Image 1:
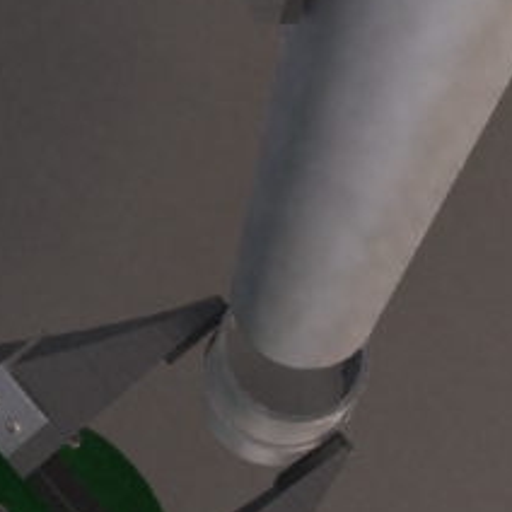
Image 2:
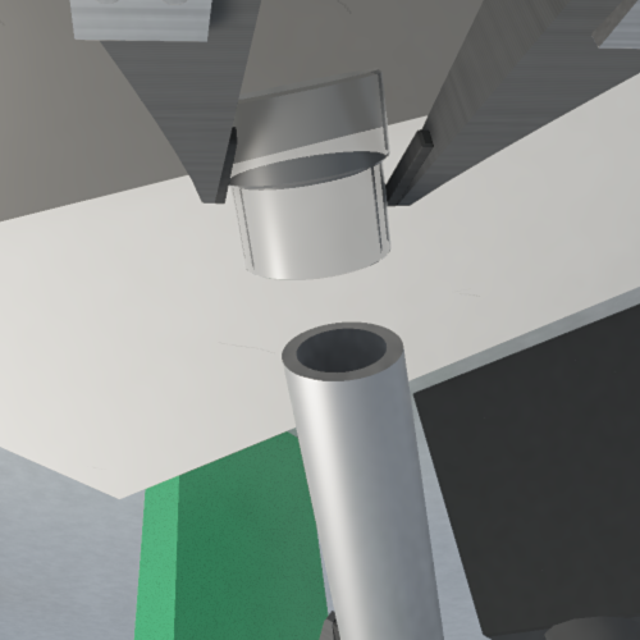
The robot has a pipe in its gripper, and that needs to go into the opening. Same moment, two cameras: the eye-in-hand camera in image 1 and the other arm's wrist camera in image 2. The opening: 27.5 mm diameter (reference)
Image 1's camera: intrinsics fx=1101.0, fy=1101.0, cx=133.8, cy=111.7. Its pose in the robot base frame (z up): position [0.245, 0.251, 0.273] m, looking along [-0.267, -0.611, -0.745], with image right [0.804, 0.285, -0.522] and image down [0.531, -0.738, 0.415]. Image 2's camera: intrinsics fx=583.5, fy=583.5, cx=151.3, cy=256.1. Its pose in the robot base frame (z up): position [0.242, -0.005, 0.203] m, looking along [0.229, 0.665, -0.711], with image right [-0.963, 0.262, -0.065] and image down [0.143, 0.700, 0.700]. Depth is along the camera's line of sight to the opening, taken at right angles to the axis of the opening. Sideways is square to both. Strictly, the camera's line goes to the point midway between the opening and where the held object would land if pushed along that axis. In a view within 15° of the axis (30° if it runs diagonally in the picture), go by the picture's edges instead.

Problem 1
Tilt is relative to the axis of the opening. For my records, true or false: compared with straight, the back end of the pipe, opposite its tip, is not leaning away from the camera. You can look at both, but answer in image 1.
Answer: False
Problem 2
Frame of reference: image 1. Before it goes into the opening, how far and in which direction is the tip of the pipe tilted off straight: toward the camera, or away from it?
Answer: 3° toward the camera
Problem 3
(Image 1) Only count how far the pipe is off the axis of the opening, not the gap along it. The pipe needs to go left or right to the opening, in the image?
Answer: Right
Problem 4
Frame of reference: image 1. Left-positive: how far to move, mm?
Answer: -2.6 mm
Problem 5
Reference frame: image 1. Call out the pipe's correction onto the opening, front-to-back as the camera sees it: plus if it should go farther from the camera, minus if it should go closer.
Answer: -1.5 mm
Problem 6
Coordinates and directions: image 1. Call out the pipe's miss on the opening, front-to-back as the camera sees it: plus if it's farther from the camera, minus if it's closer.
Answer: +1.5 mm
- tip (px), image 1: (302, 297)
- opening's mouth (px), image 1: (294, 346)
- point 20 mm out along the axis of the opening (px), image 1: (309, 317)
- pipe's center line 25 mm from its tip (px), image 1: (323, 241)
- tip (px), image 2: (340, 349)
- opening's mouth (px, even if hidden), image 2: (314, 255)
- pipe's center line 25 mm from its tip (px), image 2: (356, 439)
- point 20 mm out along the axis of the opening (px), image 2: (326, 337)
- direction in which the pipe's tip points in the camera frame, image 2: [-0.25, -0.92, -0.29]
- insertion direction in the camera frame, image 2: [-0.20, -0.94, -0.27]
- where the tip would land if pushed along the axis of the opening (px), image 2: (327, 251)
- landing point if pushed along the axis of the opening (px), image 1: (285, 334)
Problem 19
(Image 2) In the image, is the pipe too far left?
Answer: No
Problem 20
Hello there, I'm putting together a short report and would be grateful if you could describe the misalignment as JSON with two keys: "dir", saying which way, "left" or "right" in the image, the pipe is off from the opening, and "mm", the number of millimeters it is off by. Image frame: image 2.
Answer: {"dir": "right", "mm": 2.7}
